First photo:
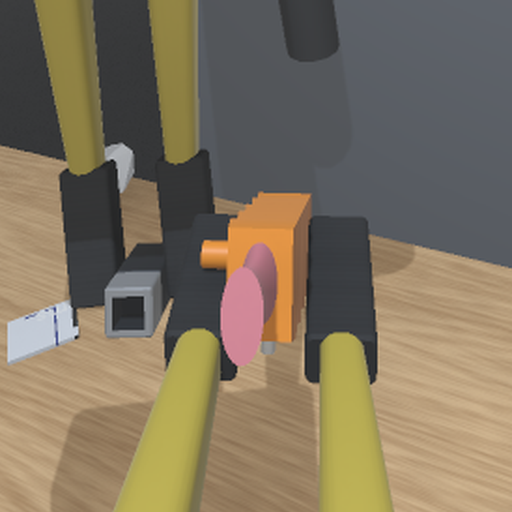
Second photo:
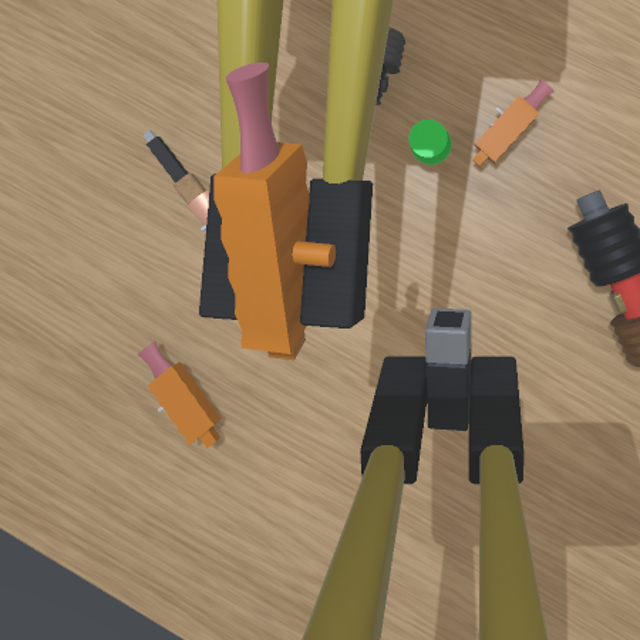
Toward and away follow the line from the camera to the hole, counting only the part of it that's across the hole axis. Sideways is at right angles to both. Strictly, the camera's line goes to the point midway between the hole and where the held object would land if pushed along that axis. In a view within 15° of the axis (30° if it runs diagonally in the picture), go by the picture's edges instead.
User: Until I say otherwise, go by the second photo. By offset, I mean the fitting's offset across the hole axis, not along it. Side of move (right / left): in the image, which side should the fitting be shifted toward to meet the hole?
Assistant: Right
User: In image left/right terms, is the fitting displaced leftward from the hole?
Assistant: Yes
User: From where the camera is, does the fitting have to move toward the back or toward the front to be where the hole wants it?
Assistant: back
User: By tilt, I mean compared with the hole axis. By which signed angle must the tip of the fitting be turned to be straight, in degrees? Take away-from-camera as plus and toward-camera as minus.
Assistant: -9°
